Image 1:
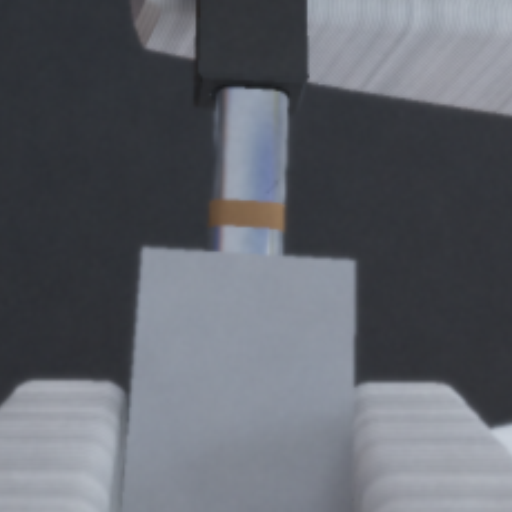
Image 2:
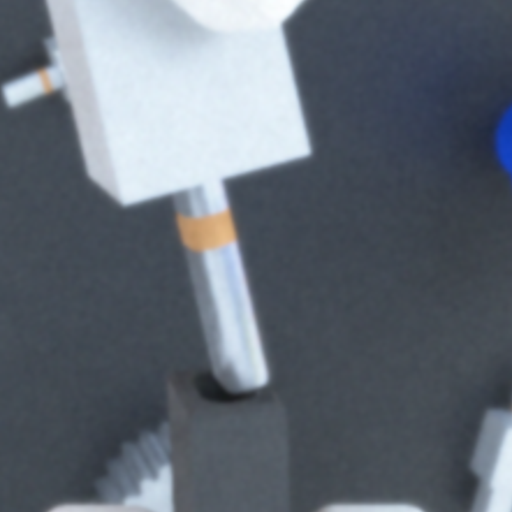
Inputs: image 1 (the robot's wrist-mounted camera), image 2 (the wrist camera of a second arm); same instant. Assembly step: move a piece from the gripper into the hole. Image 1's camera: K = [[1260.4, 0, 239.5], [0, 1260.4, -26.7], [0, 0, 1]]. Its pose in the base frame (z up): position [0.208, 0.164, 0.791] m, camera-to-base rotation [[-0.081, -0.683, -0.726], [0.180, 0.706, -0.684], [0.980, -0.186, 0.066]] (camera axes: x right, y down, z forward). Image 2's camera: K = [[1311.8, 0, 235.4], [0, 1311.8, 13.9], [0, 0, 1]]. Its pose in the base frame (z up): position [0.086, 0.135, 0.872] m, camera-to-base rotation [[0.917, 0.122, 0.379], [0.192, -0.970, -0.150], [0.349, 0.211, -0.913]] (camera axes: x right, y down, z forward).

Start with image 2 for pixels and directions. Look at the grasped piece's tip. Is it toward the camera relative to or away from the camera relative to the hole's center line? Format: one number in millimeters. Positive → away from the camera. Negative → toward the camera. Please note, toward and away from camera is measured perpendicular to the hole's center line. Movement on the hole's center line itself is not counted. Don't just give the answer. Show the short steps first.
Image 2: tip at [241, 377], hole at [223, 386]
Image 1: tip at [252, 93], hole at [249, 95]
Let g be the gap along the axis, d the offset away from image 2's camera, and s the offset to the right in image 2
s ≈ 1.2 mm
In image 2 it looks 0.5 mm out along the axis: 0.95 g + 0.3 d = 0.5
In image 1 it looks 0.2 mm across the axis (right is positive): -0.96 d + 0.3 s = 0.2
Solving: g = 0.5 mm, d = 0.2 mm
So: 0.2

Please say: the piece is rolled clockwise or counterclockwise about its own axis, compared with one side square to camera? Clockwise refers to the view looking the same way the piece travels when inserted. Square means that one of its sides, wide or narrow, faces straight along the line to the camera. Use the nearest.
Counterclockwise

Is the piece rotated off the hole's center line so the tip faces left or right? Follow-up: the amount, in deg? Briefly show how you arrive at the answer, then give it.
Tip at [241, 377]
20 mm back along its center line: [173, 88]
If it were straight, that would be at [230, 80]
The difference has a component of 57.7 px left
At about 15.04 px/mm, that's 57.7 / 15.04 = 3.8 mm
Its tail end leans asin(3.8 / 20) = 11° that way, so its tip points right
So: Right, 11 degrees
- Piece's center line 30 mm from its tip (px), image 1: [234, 468]
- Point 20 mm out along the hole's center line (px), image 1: [249, 322]
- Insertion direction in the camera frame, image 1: [0.01, -0.83, 0.55]
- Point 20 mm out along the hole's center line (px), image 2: [212, 88]
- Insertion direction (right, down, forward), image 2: [0.04, 1.00, 0.03]
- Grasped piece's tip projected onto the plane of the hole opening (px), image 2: [241, 384]
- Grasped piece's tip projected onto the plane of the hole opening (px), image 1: [252, 89]
